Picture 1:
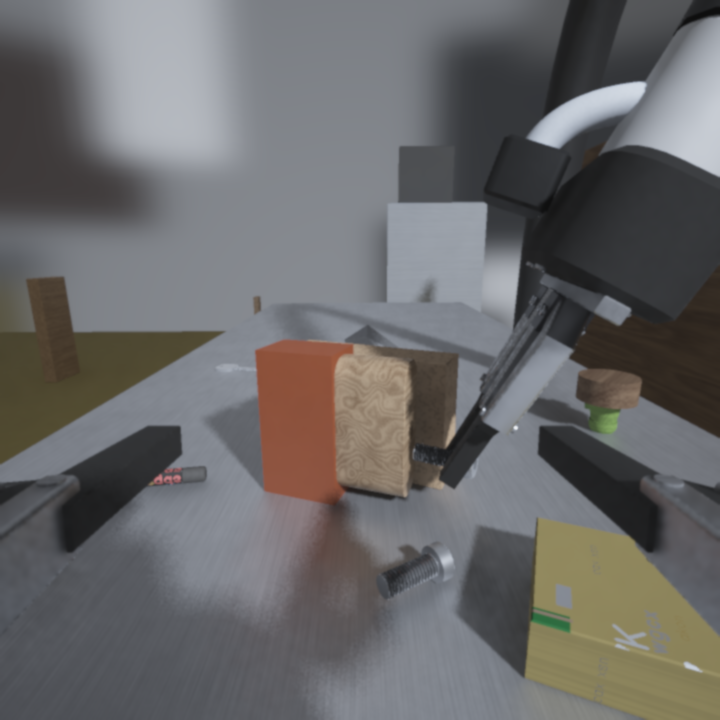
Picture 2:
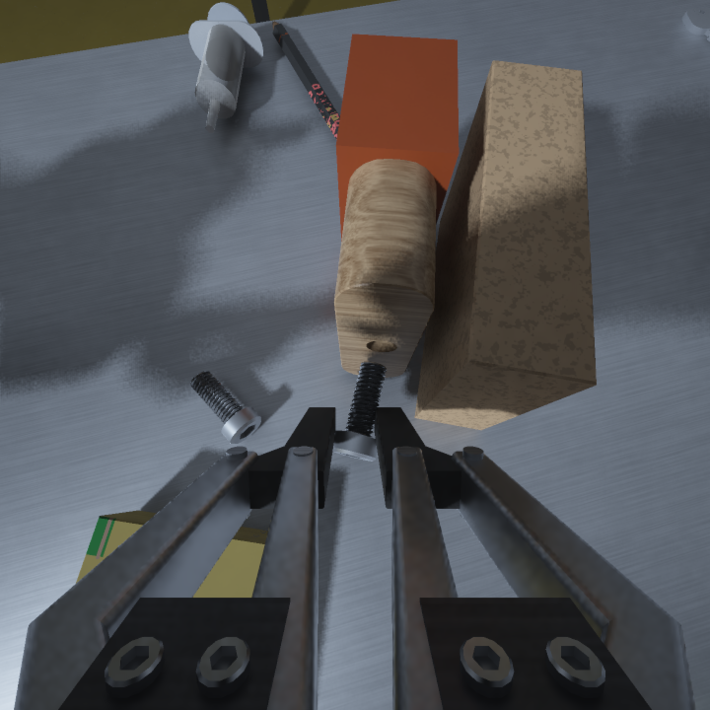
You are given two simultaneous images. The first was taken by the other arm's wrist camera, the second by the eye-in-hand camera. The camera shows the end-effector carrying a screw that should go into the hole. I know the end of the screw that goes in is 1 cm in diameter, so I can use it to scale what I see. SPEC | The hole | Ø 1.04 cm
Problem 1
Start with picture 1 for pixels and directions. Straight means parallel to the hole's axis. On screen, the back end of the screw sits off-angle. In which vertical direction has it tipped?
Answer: Down

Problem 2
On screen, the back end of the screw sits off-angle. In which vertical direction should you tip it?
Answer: Up

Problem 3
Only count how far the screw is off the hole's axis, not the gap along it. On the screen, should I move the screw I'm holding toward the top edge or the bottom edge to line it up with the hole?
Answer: top

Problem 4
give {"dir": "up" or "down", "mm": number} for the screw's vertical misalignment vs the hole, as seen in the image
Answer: {"dir": "down", "mm": 11}

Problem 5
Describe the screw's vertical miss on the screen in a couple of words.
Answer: Too far down

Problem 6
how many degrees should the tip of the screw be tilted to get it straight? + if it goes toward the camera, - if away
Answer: +7°

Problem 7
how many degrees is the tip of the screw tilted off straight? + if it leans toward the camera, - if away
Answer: -7°

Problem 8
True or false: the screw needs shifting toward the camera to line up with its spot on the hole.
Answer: True

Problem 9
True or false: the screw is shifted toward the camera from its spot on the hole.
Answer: False

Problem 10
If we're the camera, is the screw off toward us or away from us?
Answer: away from us
